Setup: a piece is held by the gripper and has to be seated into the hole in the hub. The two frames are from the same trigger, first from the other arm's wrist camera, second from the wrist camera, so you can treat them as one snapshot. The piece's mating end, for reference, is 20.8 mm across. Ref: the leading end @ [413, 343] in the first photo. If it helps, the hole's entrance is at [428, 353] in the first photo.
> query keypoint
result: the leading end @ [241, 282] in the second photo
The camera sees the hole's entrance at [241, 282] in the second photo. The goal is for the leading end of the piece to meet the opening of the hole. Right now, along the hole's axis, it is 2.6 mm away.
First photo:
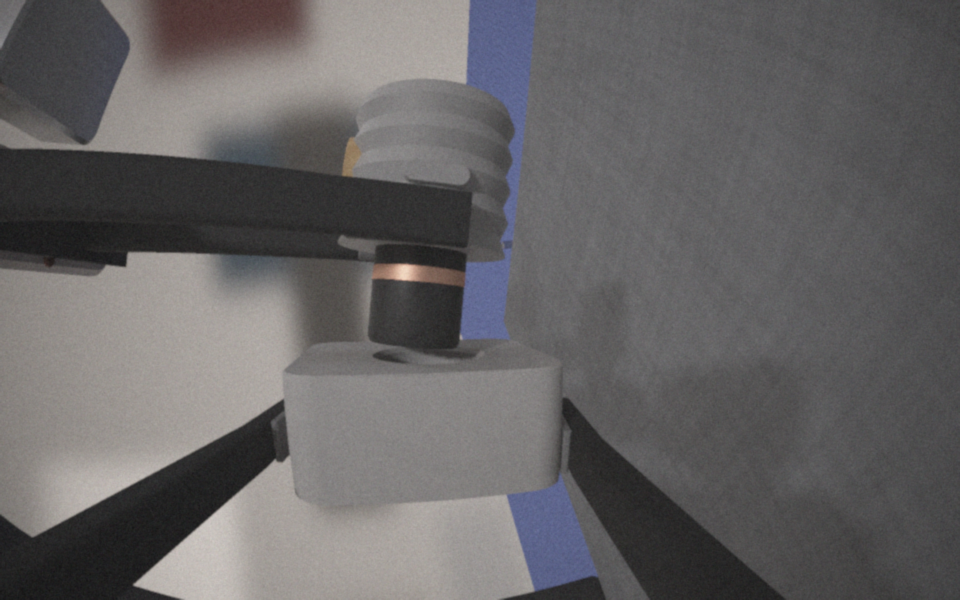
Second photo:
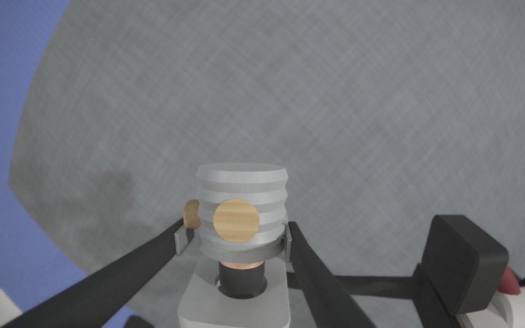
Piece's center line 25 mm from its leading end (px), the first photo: [423, 233]
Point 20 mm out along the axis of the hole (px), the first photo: [427, 266]
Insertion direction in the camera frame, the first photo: [0.01, 1.00, 0.04]
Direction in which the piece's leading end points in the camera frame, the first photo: [-0.09, 1.00, -0.02]
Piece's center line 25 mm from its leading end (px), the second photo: [241, 234]
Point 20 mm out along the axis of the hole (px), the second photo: [242, 248]
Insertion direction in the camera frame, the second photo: [-0.06, 0.98, 0.20]
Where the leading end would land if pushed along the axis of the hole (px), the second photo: [241, 286]
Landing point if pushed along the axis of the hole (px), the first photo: [413, 354]
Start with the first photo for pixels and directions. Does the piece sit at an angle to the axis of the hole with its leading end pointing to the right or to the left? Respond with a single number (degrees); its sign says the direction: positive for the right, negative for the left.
-6
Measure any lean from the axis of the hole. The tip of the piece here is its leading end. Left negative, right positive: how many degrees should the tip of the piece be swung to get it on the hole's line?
6°
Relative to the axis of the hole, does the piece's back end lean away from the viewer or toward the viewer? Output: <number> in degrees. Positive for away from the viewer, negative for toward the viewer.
3
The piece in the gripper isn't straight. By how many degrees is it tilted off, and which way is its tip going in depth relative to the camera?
3°, tip toward the camera
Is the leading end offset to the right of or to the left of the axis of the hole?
Left
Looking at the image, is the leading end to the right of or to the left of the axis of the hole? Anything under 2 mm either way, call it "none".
Left
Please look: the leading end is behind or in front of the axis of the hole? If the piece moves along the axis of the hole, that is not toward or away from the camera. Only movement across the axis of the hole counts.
In front
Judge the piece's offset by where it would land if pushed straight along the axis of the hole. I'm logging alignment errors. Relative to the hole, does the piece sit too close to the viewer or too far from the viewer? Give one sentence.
It sits too close to the viewer.
